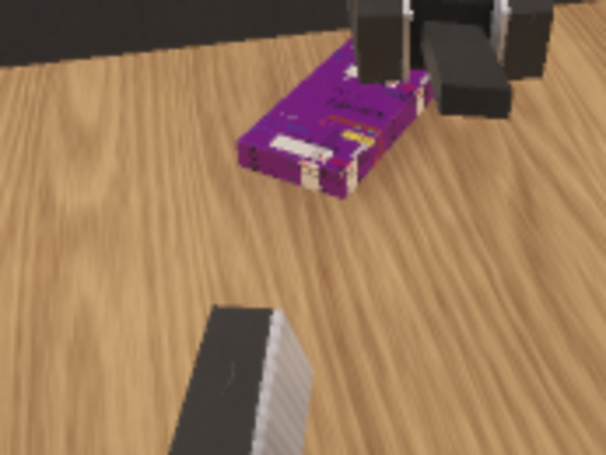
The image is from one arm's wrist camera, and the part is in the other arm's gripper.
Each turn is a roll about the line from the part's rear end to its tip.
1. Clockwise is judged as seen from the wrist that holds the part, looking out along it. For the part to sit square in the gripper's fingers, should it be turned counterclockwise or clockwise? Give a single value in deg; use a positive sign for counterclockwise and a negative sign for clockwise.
-7
